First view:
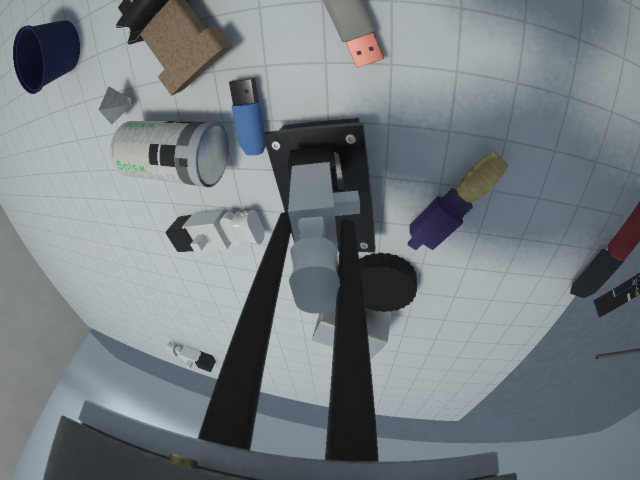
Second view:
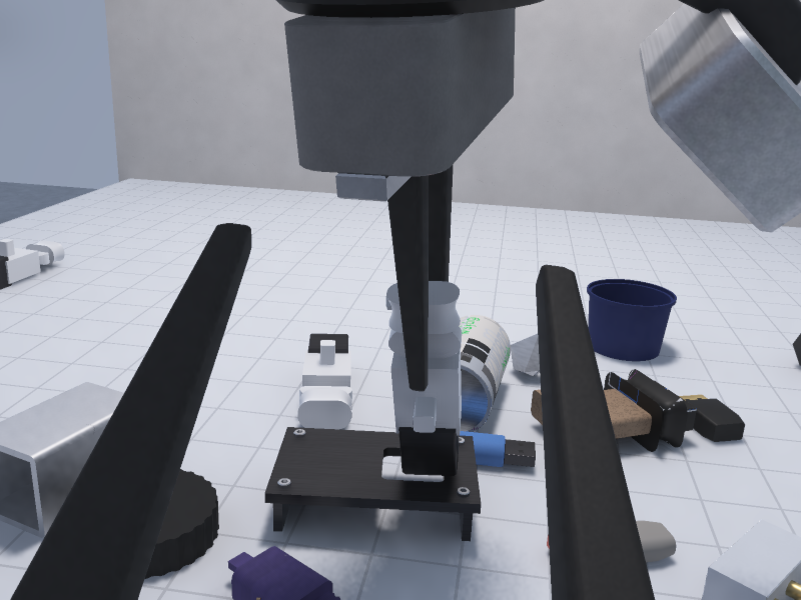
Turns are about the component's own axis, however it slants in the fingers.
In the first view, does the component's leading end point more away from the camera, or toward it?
Away
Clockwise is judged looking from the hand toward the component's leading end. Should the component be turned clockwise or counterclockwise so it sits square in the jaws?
Clockwise
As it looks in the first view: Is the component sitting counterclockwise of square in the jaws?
Yes
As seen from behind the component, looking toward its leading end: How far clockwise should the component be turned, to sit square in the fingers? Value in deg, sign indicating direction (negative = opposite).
12
